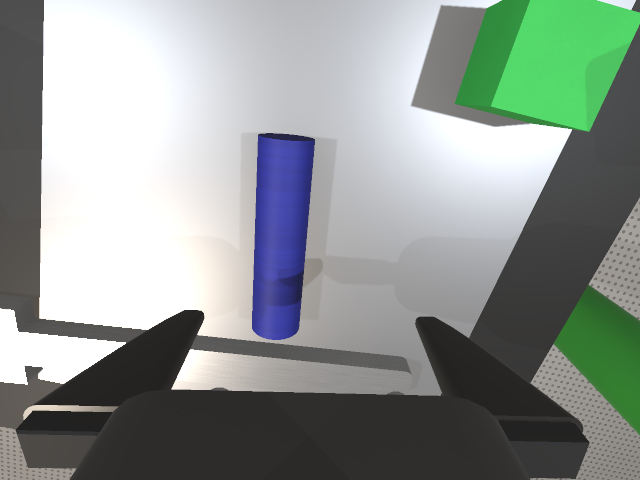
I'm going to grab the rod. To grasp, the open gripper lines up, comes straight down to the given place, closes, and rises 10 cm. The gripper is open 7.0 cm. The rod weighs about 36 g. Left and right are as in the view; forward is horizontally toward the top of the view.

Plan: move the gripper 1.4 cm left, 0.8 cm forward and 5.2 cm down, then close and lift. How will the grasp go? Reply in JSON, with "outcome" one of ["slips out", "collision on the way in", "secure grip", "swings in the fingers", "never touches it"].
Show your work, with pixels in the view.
Open fingertips: [204, 238] and [359, 243]
Their height above the table: 1.4 cm
Way in: clear.
The fingers overlap it by 1.0 cm from their tips.
Width at the pads: 2.2 cm
Once gripped, the pads press on it about 5° from head-on.
Weight: about 36 g
Center of mass: [280, 240], 0.1 cm horizontally from the middle of where it's gripped
The pads can hold that.
Answer: {"outcome": "secure grip"}
